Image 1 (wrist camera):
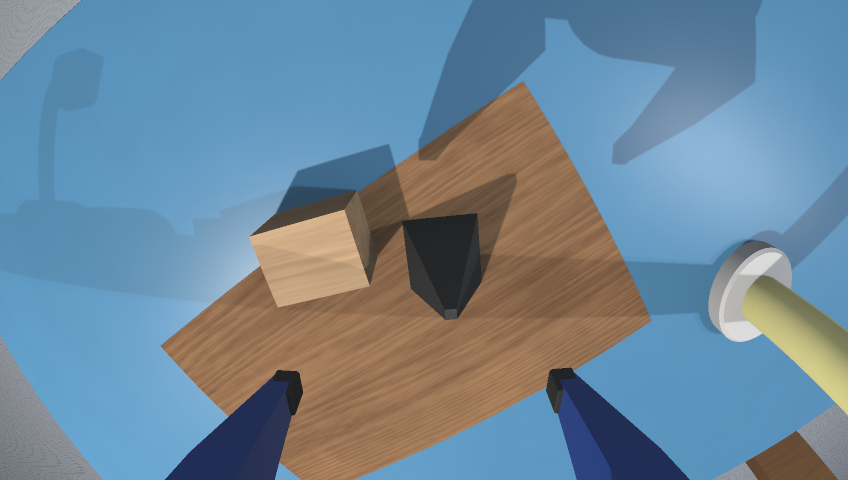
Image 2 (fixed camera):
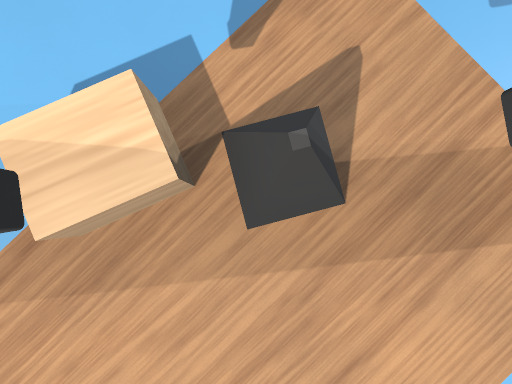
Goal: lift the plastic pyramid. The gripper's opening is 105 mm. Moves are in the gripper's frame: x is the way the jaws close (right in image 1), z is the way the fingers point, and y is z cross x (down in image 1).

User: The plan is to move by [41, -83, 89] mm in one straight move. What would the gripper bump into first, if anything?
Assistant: Nothing

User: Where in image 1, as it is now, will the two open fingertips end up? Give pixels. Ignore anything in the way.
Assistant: [401, 152] and [587, 155]
